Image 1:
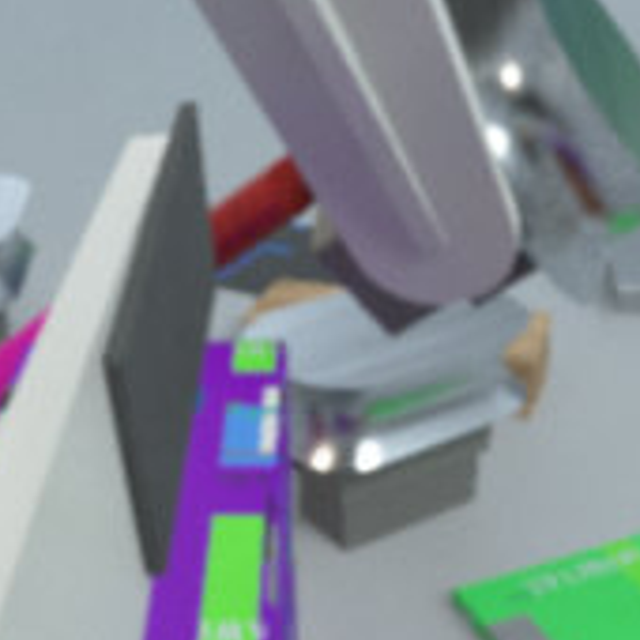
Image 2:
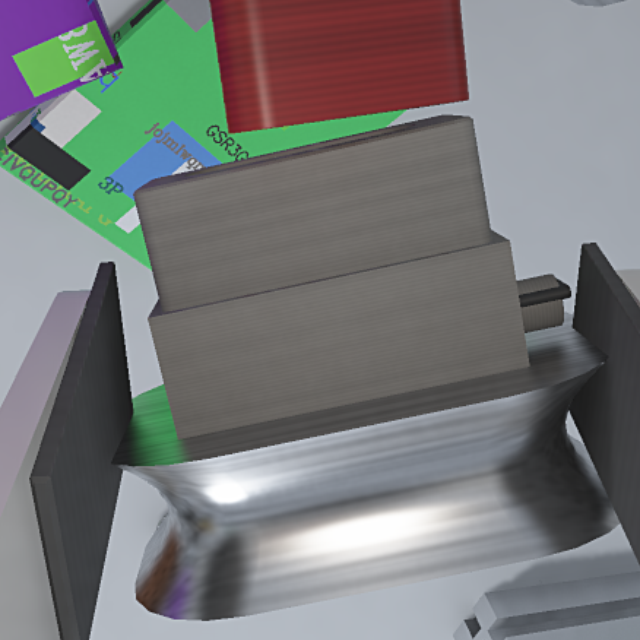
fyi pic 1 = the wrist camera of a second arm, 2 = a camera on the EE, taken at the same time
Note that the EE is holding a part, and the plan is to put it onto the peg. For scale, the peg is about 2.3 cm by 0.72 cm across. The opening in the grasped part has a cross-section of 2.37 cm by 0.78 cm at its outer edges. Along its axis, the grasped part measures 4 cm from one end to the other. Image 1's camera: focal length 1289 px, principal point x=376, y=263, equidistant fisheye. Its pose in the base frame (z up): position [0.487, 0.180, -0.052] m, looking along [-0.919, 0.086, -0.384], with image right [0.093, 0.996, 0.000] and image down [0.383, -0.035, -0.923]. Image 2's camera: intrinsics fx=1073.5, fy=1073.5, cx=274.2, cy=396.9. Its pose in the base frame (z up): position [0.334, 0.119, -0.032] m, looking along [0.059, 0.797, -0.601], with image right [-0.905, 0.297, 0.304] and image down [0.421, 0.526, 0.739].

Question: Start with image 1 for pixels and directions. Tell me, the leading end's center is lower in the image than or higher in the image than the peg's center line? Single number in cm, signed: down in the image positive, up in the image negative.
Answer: +1.0

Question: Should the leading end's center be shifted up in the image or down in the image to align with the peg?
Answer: up

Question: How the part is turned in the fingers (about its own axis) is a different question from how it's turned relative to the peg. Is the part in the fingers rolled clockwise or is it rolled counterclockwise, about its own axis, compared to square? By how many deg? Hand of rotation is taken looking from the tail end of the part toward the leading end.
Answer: 0 degrees

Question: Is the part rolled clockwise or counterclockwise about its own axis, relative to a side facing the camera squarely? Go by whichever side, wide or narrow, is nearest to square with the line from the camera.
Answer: counterclockwise

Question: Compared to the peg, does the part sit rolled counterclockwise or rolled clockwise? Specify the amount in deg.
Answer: 17 degrees counterclockwise

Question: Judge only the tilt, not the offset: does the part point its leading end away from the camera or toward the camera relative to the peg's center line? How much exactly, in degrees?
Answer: 5 degrees toward

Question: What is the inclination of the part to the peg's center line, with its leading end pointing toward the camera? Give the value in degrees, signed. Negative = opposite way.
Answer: +5

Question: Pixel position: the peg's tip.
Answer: x=307, y=173

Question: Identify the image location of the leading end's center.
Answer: x=359, y=229

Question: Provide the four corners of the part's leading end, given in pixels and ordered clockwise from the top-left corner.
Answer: x=329, y=129, x=401, y=210, x=393, y=342, x=308, y=252

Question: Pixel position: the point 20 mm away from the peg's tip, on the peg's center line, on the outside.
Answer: x=421, y=93

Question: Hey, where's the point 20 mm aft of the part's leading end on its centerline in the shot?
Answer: x=481, y=149

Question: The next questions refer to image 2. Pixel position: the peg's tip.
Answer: x=350, y=116

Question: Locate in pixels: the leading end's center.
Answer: x=299, y=150

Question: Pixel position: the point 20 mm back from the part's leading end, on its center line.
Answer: x=338, y=341

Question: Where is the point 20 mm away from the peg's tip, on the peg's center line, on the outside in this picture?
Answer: x=376, y=331

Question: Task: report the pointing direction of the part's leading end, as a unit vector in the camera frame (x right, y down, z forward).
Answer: [-0.21, -0.94, -0.26]

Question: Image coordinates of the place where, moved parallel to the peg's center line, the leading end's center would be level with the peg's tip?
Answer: x=295, y=125

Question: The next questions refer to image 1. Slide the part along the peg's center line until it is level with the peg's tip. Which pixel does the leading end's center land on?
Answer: x=345, y=237

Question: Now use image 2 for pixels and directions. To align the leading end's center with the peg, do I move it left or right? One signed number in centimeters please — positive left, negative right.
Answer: -0.5

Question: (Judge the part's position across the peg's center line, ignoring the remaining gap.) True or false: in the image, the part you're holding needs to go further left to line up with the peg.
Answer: False
